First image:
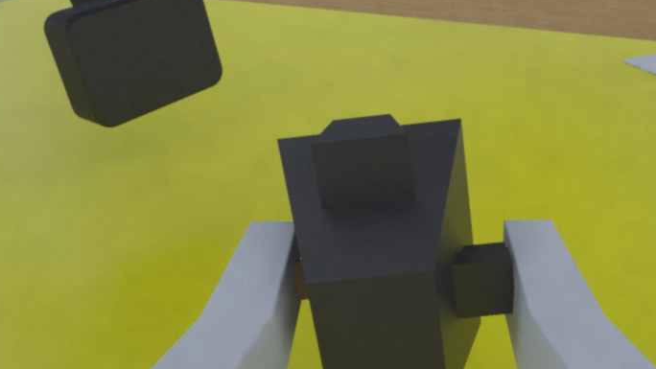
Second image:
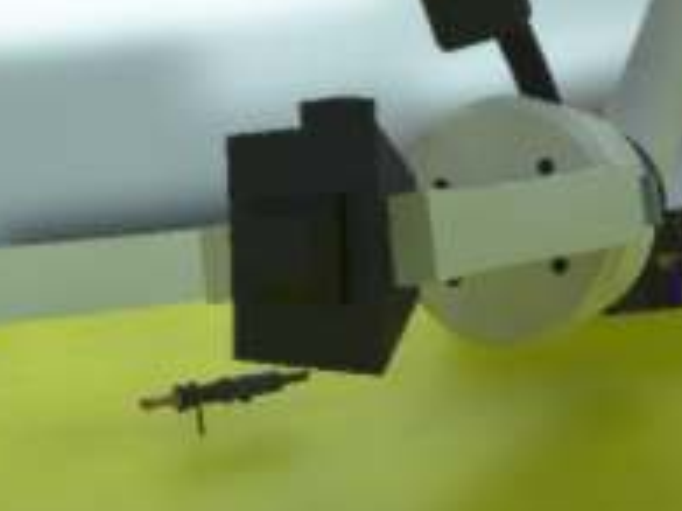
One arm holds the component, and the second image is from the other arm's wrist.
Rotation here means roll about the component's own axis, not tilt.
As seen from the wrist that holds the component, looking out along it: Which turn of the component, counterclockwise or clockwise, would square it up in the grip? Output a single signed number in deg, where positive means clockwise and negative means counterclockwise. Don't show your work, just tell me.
6.4
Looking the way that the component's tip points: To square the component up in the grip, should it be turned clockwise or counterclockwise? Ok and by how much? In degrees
clockwise, 6.4°
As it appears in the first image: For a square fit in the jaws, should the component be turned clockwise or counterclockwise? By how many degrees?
clockwise, 6.4°
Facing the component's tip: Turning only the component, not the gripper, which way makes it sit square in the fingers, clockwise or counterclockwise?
counterclockwise
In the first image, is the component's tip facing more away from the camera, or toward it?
away
